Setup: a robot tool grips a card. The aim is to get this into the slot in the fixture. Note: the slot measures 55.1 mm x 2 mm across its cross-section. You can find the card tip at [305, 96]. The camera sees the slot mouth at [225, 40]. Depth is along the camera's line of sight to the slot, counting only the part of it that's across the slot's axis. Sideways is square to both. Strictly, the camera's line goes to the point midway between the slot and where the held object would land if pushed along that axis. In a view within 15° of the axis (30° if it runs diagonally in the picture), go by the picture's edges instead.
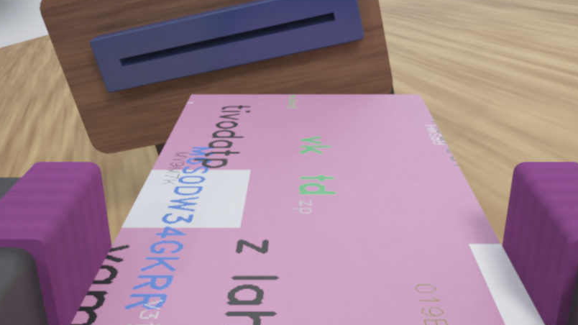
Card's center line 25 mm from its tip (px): [306, 137]
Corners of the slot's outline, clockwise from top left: [120, 58], [332, 12], [334, 20], [123, 66]
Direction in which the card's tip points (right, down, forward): [0.00, -0.39, 0.92]
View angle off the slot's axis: 16°
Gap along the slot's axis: 10.7 mm
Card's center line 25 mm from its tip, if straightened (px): [301, 136]
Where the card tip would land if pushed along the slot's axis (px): [307, 82]
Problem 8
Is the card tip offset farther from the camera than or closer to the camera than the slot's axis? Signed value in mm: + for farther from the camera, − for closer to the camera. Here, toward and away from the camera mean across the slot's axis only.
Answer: 3.1
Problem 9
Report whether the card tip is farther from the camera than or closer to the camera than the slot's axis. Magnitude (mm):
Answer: 3.1 mm farther
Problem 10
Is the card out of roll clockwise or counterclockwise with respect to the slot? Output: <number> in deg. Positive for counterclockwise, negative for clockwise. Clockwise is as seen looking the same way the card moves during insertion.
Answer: -13
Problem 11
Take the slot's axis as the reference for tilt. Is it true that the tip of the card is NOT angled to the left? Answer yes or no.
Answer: no
